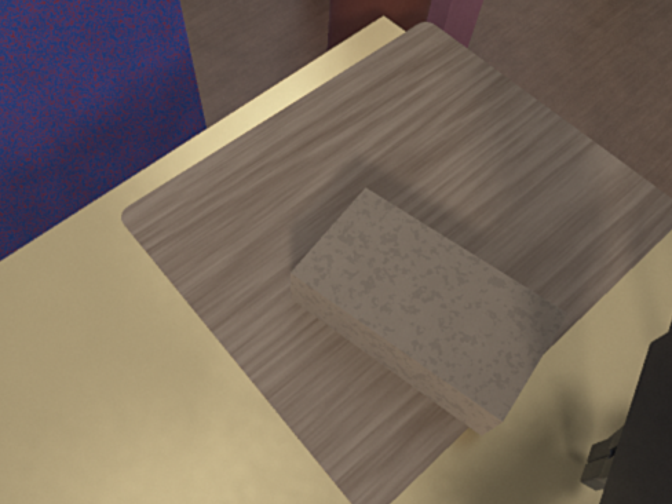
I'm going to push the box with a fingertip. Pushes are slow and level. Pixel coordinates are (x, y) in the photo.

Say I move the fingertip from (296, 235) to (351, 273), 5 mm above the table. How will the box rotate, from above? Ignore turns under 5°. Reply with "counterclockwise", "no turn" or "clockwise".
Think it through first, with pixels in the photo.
In the photo, it goes mostly right.
The center of mass is at (420, 305). Projected to the push's height, it's at (416, 314).
The push's line passes through the center of mass.
Pushing right, through the center of mass, slides it with almost no turn.
Answer: no turn
